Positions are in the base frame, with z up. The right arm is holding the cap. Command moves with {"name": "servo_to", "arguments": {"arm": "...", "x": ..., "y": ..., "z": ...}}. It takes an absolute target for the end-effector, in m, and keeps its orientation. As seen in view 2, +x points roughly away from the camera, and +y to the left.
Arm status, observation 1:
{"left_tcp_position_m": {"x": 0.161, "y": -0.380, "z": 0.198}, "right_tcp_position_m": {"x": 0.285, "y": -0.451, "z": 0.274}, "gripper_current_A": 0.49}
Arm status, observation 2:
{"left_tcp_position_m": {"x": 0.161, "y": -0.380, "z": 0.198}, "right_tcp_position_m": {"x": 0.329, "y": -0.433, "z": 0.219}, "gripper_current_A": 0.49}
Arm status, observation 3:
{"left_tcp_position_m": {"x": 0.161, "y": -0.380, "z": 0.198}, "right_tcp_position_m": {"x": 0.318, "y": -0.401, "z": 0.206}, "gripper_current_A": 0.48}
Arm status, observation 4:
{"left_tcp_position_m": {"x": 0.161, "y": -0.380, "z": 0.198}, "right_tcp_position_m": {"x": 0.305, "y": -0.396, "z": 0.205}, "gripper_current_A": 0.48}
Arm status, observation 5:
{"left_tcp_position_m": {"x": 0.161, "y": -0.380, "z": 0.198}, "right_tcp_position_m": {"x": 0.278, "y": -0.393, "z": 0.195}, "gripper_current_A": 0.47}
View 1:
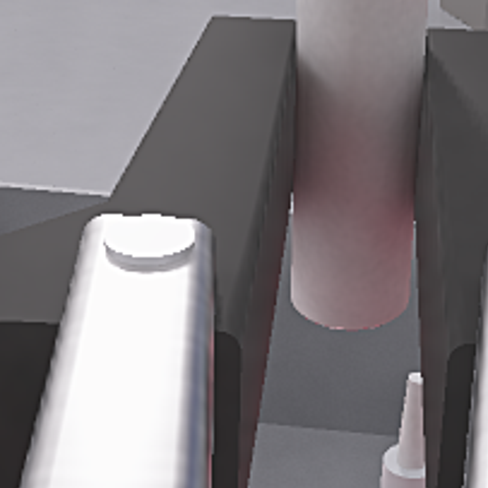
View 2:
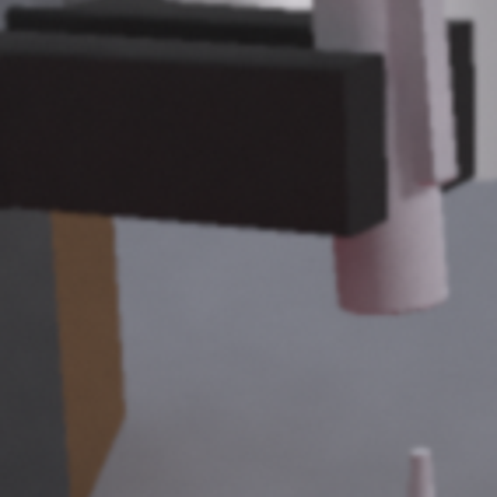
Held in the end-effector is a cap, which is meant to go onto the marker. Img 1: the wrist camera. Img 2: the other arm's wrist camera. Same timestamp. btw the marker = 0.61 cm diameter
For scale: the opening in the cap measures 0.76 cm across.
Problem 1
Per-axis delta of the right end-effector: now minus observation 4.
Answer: {"x": -0.027, "y": 0.003, "z": -0.010}
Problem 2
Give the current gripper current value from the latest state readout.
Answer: 0.47 A
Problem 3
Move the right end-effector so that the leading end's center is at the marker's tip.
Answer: {"name": "servo_to", "arguments": {"arm": "right", "x": 0.269, "y": -0.395, "z": 0.183}}
